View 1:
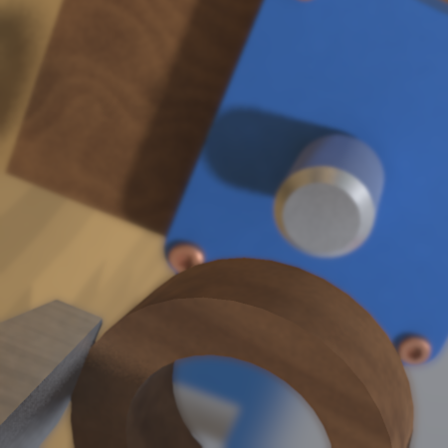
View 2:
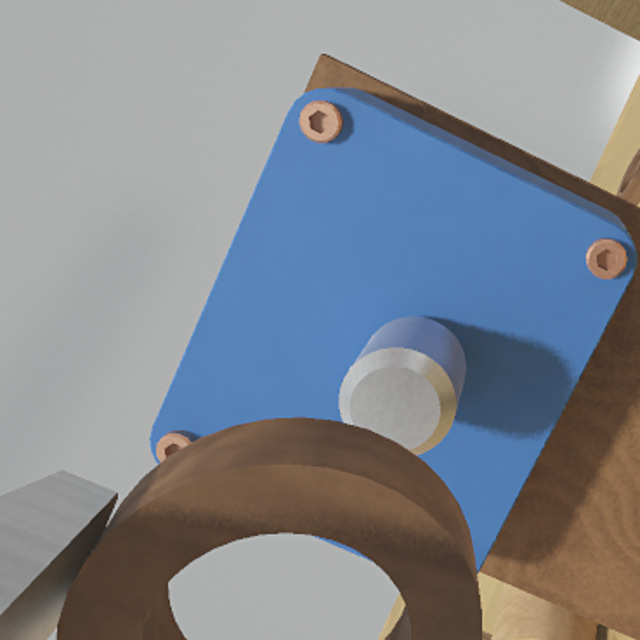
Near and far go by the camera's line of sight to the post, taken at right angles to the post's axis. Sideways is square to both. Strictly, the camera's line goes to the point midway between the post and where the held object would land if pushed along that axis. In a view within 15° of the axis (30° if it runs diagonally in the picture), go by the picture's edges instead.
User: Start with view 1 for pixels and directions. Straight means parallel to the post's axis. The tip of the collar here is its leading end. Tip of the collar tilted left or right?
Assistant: Right

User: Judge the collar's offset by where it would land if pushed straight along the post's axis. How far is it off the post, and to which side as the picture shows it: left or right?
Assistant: 2 mm to the right

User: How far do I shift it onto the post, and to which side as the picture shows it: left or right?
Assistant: 2 mm to the left
